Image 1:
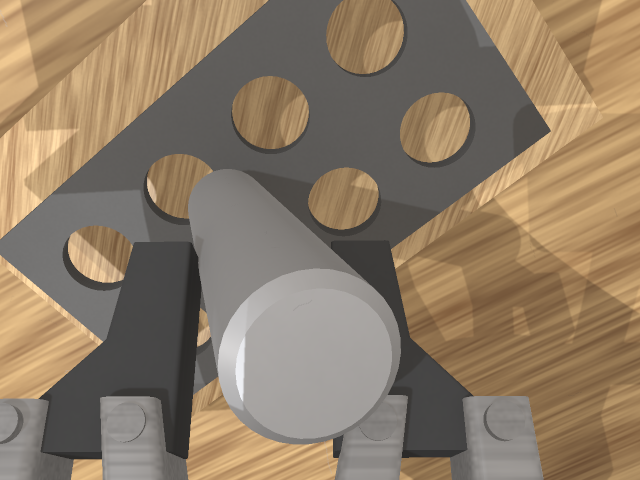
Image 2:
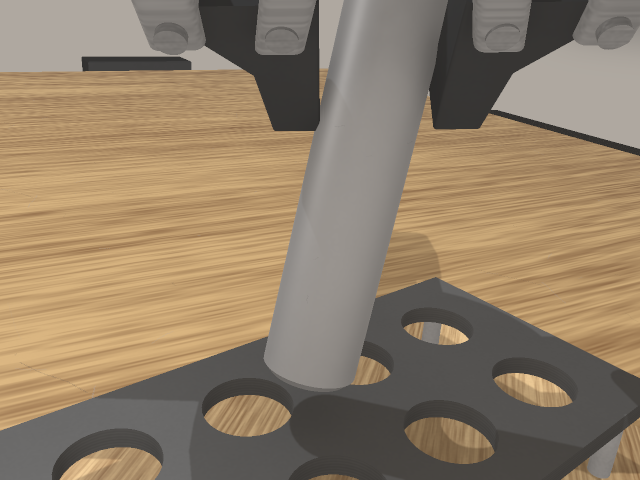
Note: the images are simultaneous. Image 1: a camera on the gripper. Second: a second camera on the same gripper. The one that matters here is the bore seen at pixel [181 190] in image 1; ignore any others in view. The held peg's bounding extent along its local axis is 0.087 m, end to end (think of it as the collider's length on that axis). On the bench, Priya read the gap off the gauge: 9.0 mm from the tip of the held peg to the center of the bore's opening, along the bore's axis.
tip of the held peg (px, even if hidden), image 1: (227, 207)
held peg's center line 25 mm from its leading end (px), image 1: (239, 229)
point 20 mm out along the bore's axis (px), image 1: (169, 222)
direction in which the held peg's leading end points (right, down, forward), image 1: [-0.23, -0.21, 0.95]
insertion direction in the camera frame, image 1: [-0.06, -0.40, 0.91]
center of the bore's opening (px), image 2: (248, 405)
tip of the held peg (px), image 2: (307, 372)
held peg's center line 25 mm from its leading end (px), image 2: (337, 247)
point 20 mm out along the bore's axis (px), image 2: (249, 316)
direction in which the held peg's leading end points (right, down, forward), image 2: [-0.22, 0.96, 0.19]
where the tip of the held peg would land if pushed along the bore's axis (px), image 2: (305, 411)
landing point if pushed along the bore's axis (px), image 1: (229, 193)
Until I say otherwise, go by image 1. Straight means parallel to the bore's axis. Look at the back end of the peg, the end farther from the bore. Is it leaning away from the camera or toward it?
Toward it
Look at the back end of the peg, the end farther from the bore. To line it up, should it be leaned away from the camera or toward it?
Away
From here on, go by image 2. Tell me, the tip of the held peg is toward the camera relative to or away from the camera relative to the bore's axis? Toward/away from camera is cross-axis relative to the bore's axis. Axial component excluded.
toward
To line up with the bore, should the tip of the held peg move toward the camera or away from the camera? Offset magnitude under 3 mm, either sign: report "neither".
neither
